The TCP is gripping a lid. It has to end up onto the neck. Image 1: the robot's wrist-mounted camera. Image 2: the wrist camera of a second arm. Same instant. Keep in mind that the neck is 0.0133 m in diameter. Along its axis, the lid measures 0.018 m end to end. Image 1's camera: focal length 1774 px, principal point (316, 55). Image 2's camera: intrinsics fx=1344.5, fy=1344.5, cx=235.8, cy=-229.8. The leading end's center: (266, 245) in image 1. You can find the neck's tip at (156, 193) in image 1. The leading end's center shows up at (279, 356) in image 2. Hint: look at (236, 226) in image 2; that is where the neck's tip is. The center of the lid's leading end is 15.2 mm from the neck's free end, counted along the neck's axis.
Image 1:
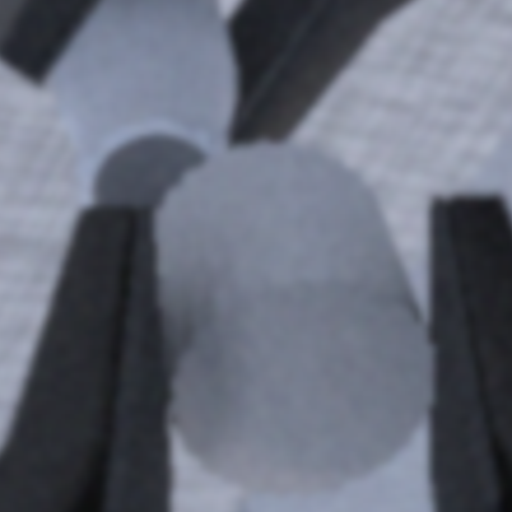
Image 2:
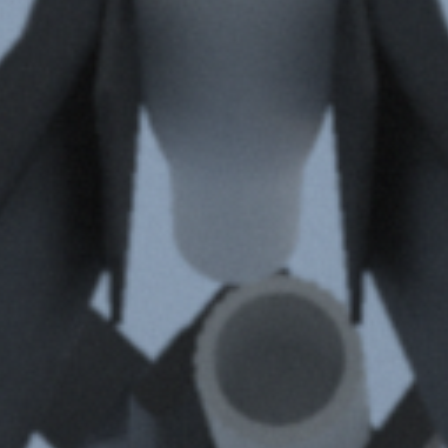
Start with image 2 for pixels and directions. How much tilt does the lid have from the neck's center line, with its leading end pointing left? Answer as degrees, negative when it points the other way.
6.0
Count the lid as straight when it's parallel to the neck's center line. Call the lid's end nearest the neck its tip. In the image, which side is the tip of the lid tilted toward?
Left
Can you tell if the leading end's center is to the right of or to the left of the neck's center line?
Right
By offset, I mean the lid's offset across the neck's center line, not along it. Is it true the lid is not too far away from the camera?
Yes
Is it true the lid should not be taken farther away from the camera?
No
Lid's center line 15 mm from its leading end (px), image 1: (299, 365)
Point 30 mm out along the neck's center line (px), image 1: (176, 381)
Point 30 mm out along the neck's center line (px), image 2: (236, 360)
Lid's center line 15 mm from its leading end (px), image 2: (290, 409)
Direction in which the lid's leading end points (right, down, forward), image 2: [-0.11, -0.71, -0.70]
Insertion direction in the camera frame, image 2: [0.00, -0.76, -0.66]
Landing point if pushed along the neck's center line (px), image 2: (282, 286)
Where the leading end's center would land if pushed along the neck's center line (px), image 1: (248, 163)
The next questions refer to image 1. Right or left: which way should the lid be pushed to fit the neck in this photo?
It should be pushed to the left.
